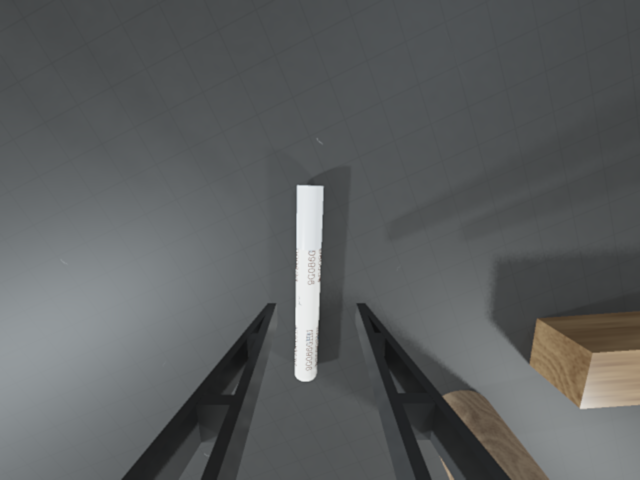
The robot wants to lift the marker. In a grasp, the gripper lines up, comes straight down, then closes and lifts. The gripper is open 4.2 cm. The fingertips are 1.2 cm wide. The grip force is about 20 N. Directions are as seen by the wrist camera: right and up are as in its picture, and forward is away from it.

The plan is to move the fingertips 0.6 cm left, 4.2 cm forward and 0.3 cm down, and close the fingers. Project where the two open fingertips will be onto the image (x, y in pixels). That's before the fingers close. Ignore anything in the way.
(279, 299) and (338, 299)

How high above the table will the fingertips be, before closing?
0.8 cm

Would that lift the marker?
Yes

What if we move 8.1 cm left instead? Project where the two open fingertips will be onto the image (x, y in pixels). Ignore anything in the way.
(126, 313) and (205, 312)

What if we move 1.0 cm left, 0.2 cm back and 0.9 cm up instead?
(258, 297) and (338, 297)
